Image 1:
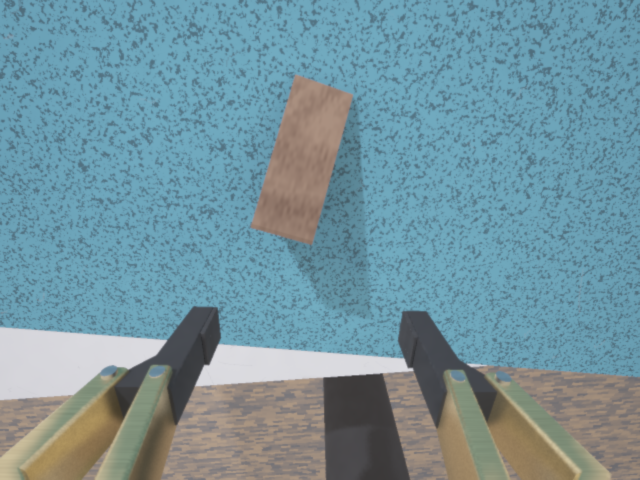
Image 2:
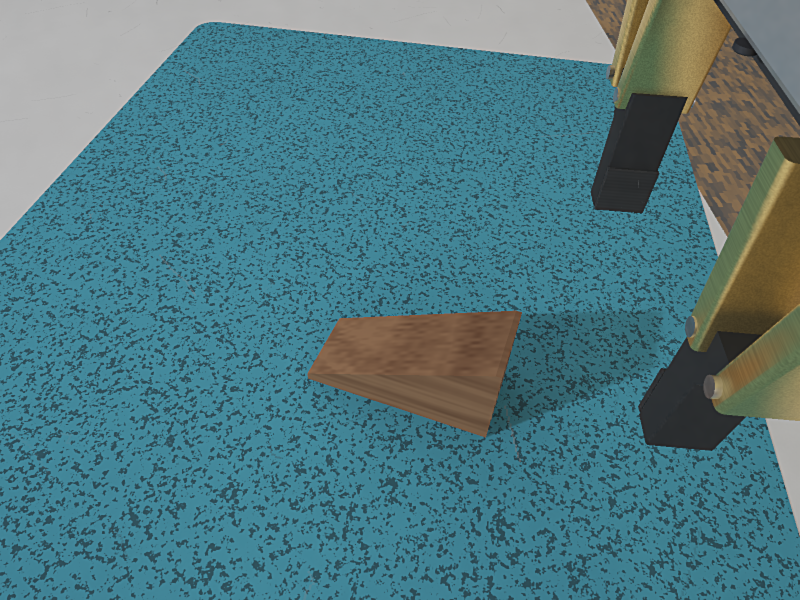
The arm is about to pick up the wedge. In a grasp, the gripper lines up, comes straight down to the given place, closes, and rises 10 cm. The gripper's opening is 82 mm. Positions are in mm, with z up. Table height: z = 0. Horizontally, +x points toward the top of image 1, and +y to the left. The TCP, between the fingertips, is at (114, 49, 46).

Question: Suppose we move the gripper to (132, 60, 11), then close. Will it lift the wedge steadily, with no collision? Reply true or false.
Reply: false

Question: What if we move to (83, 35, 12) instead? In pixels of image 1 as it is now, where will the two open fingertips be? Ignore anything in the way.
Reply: (267, 330) and (404, 332)

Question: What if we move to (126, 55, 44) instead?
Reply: (204, 297) and (388, 301)

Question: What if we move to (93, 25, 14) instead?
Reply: (281, 316) and (422, 319)
